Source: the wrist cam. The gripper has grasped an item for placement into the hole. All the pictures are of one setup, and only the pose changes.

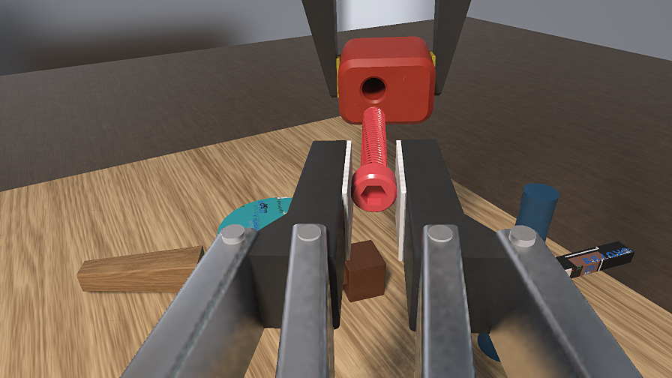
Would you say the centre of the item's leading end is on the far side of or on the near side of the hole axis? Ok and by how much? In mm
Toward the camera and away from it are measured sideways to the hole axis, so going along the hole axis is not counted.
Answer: 0 mm
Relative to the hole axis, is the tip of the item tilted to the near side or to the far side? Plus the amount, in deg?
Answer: 0.0°
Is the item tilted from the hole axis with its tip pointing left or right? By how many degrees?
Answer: 0.0°
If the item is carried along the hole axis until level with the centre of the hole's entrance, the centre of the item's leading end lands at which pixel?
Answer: (373, 90)
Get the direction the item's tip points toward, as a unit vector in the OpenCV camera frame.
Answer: [0.07, -0.56, 0.82]

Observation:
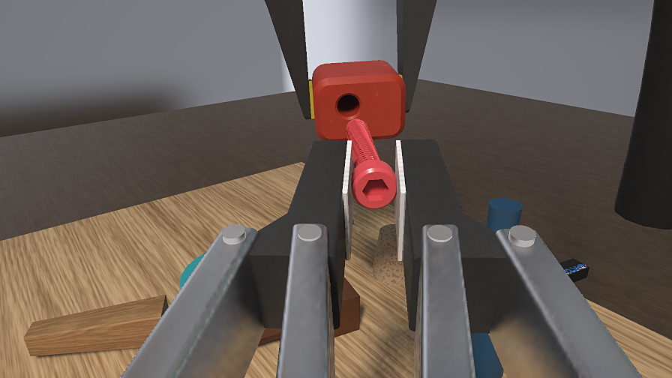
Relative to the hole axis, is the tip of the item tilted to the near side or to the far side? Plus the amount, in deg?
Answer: 0.0°
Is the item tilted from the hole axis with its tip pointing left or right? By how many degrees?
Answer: 0.1° right
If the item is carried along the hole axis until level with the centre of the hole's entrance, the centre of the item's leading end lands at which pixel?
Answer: (349, 106)
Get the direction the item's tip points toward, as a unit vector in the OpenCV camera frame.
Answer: [-0.06, -0.46, 0.89]
